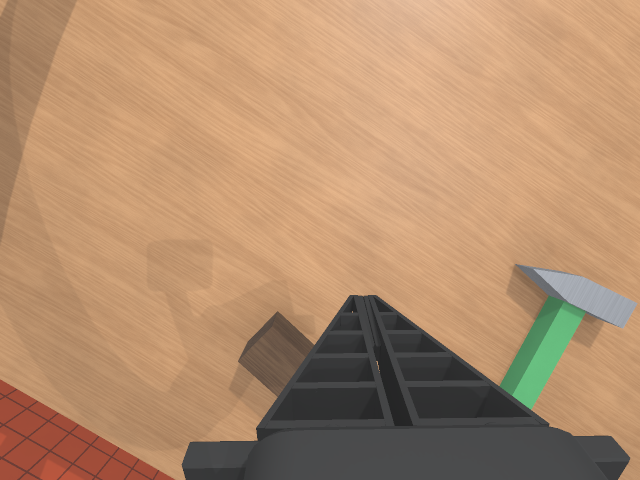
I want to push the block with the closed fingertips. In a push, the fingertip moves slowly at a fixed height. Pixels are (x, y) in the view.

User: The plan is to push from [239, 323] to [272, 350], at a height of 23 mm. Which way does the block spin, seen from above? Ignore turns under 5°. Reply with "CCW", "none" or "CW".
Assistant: none
